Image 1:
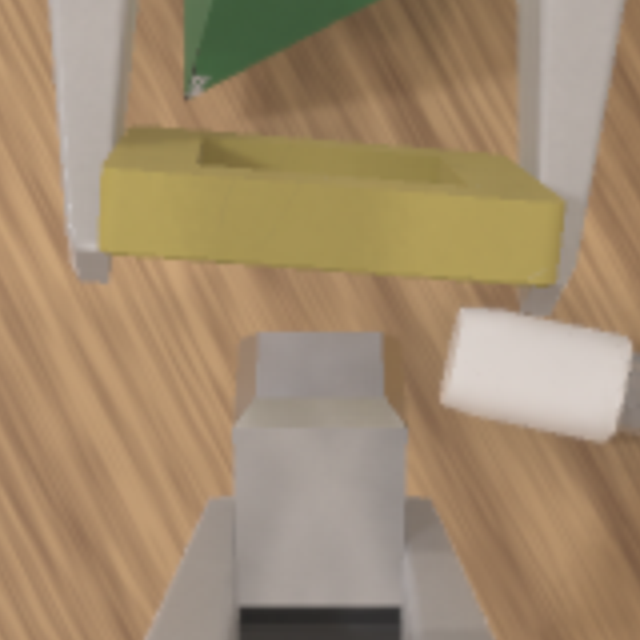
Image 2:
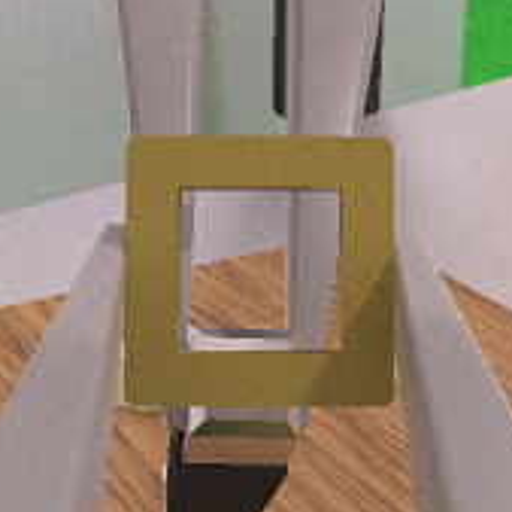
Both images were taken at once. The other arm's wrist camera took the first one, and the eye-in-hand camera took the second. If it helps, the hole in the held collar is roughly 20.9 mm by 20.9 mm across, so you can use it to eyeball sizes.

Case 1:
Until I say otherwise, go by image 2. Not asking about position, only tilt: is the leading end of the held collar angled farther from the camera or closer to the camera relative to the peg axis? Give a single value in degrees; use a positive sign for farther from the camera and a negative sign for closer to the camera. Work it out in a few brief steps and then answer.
If it were straight, the held collar would be seen about 19° from end-on
It's seen about 0° from end-on
Its rear end leans 19 - 0 = 19° closer to the camera, so its leading end points farther from the camera
Answer: +19

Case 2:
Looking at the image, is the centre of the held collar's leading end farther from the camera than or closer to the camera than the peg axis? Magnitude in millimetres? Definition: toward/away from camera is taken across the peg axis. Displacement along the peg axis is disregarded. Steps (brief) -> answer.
Image 2: leading end at [259, 270], peg at [247, 379]
Image 1: leading end at [320, 236], peg at [320, 363]
Let g be the gap along the axis, d the offset away from image 2's camera, and s the offset to the right in image 2
s ≈ -2.8 mm
In image 2 it looks 13.8 mm out along the axis: 0.25 g + 0.97 d + 0.03 s = 13.8
In image 1 it looks 10.5 mm out along the axis: 0.85 g - 0.5 d + 0.14 s = 10.5
Solving: g = 18.4 mm, d = 9.6 mm
Answer: 9.6 mm farther

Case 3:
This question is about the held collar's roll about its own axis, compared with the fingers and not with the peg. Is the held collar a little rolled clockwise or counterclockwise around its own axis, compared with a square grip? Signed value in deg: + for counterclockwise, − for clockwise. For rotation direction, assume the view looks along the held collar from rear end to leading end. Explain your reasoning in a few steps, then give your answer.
Across its leading end, its midline runs from [129, 269] to [389, 270]
Square in the fingers, that would run from [129, 269] to [389, 270]
So it's rolled about 0°
Answer: 0

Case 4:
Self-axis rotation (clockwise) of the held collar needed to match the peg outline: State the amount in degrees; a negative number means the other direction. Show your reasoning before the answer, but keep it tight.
Across its leading end, its midline runs from [129, 269] to [389, 270]
Matched to the peg, that would run from [130, 266] to [389, 274]
So it's rolled about 1° counterclockwise
Answer: +1
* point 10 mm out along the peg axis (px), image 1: [320, 269]
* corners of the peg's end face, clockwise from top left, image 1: [258, 331], [381, 331], [385, 397], [254, 397]
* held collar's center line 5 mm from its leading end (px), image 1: [325, 175]
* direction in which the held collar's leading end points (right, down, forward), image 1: [-0.08, 0.96, 0.26]
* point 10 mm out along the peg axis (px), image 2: [253, 361]
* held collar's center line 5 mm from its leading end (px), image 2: [259, 270]
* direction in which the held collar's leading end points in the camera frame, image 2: [-0.02, 0.06, 1.00]
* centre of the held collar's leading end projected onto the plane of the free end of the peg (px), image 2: [248, 310]
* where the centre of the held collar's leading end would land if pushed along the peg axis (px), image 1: [320, 422]
